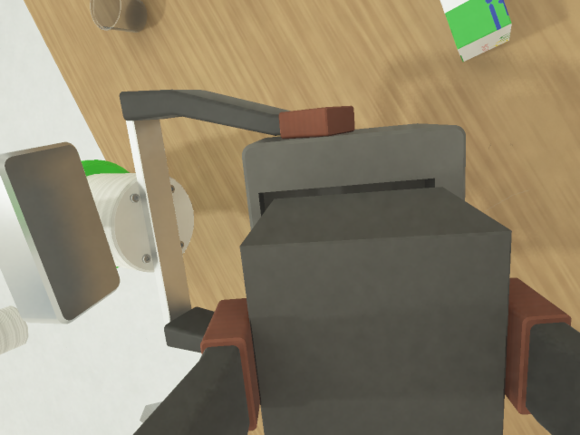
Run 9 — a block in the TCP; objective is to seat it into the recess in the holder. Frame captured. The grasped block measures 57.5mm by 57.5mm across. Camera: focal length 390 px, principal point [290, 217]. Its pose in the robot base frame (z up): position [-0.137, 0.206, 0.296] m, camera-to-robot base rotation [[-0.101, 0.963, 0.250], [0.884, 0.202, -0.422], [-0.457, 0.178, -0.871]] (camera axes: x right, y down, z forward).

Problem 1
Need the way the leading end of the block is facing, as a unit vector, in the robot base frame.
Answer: [-0.01, -0.36, -0.93]

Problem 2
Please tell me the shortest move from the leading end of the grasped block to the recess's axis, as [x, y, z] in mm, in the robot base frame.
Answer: [0.7, -2.9, 1.3]

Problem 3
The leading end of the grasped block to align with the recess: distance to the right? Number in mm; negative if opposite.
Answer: -3.2

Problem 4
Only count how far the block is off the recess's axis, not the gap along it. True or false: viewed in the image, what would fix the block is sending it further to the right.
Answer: False

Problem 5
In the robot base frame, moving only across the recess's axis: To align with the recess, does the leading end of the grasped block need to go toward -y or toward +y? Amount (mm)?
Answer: -y, 2.9 mm

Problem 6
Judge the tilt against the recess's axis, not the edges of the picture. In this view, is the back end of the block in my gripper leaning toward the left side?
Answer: Yes

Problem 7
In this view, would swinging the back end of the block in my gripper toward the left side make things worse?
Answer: Yes

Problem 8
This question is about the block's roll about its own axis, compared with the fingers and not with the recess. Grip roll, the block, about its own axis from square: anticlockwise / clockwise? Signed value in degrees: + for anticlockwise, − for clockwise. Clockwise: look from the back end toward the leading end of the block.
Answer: 0.0
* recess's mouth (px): [350, 267]
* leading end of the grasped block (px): [360, 270]
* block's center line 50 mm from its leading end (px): [373, 348]
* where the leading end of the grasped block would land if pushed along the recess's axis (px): [359, 267]
